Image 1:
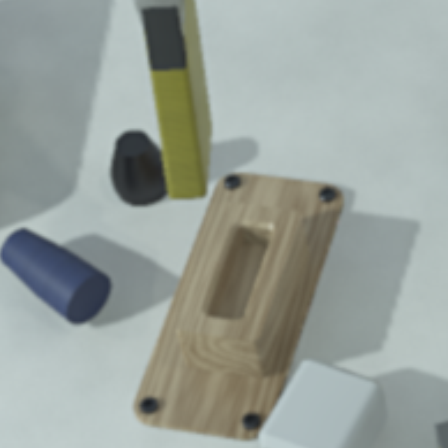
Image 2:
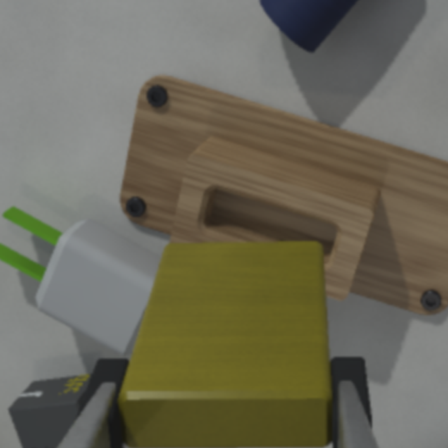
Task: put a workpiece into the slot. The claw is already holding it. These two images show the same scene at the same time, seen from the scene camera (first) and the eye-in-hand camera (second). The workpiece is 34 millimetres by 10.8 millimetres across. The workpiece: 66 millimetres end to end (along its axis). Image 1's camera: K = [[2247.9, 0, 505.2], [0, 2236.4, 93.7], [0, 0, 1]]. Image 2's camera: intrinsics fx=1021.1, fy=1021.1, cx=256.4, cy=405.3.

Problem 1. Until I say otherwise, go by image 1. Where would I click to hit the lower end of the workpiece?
[191, 163]
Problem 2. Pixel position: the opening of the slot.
[239, 269]
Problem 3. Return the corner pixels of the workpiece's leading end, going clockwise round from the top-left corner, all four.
[179, 128], [209, 126], [204, 198], [172, 200]
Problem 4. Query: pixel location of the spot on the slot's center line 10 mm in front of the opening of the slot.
[234, 249]
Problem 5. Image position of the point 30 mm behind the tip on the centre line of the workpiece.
[179, 81]
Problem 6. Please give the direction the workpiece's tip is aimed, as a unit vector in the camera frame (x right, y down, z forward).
[0.02, 0.78, 0.62]
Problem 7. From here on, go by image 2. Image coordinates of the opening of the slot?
[268, 228]
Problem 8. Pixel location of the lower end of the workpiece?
[243, 264]
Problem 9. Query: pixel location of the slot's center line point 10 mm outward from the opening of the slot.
[260, 241]
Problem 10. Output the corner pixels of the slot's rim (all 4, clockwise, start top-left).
[209, 188], [338, 228], [326, 268], [200, 229]
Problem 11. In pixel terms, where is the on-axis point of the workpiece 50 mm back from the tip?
[231, 374]
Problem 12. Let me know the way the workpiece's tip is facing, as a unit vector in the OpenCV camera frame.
[0.03, -0.50, 0.86]
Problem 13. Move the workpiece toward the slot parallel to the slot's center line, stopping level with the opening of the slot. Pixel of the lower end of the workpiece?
[283, 202]
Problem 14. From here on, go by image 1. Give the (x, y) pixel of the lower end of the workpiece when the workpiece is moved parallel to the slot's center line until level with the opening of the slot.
[216, 260]
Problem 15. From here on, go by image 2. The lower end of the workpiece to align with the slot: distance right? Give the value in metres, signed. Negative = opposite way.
-0.0039
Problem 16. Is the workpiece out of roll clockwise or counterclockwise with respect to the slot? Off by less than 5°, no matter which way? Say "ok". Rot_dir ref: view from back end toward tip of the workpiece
counterclockwise
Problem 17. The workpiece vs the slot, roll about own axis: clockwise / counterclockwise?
counterclockwise
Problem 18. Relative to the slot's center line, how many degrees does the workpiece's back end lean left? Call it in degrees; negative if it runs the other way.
-10
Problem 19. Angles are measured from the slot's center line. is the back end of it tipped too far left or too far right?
right
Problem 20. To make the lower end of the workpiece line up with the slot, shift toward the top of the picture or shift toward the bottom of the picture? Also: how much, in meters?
down, 0.0072 m
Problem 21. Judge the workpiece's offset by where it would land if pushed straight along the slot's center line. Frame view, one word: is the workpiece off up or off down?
up
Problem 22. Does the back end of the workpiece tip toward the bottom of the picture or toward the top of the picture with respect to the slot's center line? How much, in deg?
down, 2°
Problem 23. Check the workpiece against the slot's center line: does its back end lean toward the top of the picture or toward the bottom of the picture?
down
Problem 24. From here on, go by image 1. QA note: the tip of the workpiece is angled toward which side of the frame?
Left
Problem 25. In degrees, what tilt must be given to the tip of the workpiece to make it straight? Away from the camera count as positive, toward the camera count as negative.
+9°
